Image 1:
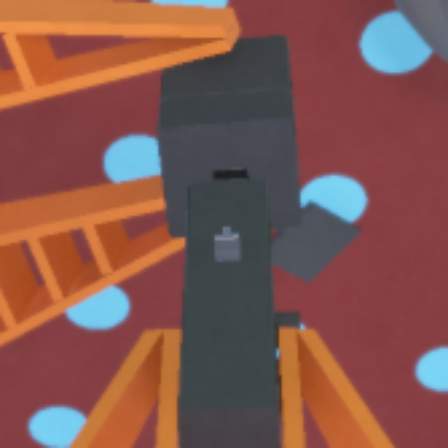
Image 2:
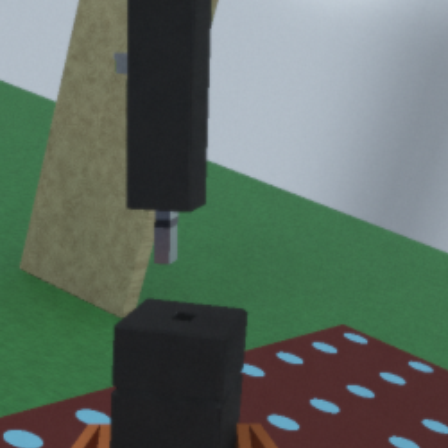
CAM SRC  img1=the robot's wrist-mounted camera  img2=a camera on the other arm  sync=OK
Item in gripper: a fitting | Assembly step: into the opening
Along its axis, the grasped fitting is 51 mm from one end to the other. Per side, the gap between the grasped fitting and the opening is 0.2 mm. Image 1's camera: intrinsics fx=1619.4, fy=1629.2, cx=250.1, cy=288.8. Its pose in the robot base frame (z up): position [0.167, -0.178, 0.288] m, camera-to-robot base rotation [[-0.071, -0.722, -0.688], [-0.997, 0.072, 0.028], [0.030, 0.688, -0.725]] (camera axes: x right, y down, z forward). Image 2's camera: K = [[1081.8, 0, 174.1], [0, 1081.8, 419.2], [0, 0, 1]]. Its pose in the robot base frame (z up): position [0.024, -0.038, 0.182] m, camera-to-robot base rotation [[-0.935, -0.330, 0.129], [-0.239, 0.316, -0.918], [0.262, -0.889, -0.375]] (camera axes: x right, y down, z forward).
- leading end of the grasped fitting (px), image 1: x=230, y=186
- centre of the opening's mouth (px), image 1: x=230, y=180
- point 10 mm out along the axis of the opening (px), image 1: x=230, y=222
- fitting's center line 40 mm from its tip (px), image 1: x=230, y=378
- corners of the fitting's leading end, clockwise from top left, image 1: x=213, y=179, x=245, y=177, x=246, y=194, x=214, y=195
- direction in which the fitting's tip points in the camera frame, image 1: [-0.01, -0.49, 0.87]
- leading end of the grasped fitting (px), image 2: x=165, y=261
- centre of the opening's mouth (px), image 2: x=183, y=316
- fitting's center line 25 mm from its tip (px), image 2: x=169, y=56
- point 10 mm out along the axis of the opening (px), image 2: x=187, y=239
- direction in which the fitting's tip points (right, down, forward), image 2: [-0.02, 0.94, 0.33]
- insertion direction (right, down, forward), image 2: [-0.05, 0.94, 0.34]
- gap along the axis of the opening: 6.9 mm
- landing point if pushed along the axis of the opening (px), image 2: x=162, y=313
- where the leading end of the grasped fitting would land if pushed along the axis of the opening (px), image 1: x=229, y=159
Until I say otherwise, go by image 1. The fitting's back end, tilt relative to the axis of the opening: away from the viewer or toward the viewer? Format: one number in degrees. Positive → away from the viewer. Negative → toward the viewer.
-1.9
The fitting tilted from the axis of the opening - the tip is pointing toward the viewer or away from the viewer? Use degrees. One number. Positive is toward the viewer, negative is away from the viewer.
-1.9
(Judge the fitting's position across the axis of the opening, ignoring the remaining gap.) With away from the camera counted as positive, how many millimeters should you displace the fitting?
2.8 mm
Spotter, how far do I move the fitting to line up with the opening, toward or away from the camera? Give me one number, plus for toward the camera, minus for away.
-2.8 mm
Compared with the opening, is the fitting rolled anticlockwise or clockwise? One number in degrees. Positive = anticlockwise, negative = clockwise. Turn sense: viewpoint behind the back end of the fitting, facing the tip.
-2.0
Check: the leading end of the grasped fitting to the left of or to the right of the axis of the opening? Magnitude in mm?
left, 0.1 mm
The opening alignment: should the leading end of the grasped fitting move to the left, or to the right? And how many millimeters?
right, 0.1 mm
